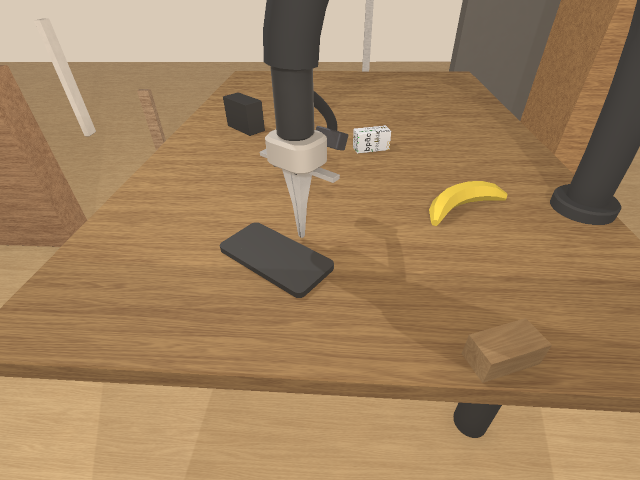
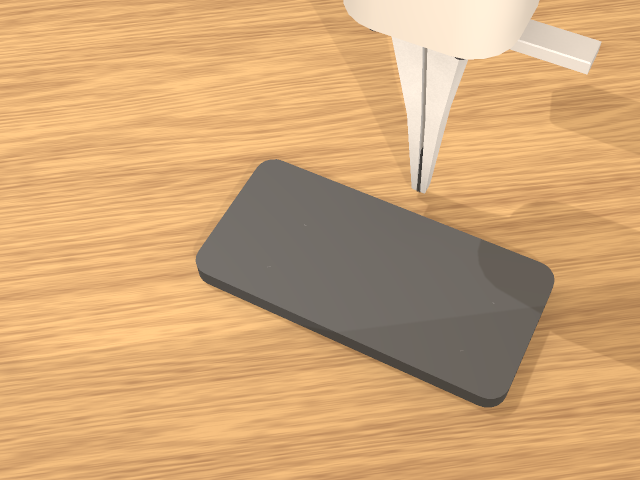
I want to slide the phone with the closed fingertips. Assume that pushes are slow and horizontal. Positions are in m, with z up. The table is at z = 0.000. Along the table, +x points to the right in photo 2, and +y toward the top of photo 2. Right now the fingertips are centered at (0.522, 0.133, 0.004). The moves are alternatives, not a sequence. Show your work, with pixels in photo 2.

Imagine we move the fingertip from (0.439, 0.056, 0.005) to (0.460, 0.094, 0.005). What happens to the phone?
Center of mass: (372, 273)
Path: (242, 331) to (293, 257)
Looking along the push, its line passes 0.035 m left of the center of mass.
Pushing on the left turns it clockwise.
Answer: It slides, and turns clockwise by about 15° (seen from above).

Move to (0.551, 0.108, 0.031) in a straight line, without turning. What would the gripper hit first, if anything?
Path of the gripper's tip: (420, 187) to (495, 195)
Height above the table: 0.004 m to 0.031 m
Nothing is in the way.
Answer: Nothing

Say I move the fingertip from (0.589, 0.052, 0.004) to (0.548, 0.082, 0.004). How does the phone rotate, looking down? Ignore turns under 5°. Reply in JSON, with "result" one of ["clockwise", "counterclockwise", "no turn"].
Center of mass: (372, 273)
Path: (588, 334) to (486, 278)
Looking along the push, its line passes 0.027 m right of the center of mass.
Pushing on the right turns it counterclockwise.
Answer: {"result": "counterclockwise"}

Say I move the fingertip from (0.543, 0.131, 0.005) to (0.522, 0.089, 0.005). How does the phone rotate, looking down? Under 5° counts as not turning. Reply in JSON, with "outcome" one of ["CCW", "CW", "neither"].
Center of mass: (372, 273)
Path: (466, 190) to (426, 264)
Looking along the push, its line passes 0.020 m left of the center of mass.
Pushing on the left turns it clockwise.
Answer: {"outcome": "CW"}

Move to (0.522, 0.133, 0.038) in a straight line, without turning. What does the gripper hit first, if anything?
Path of the gripper's tip: (420, 187) to (425, 143)
Height above the table: 0.004 m to 0.038 m
Nothing is in the way.
Answer: Nothing
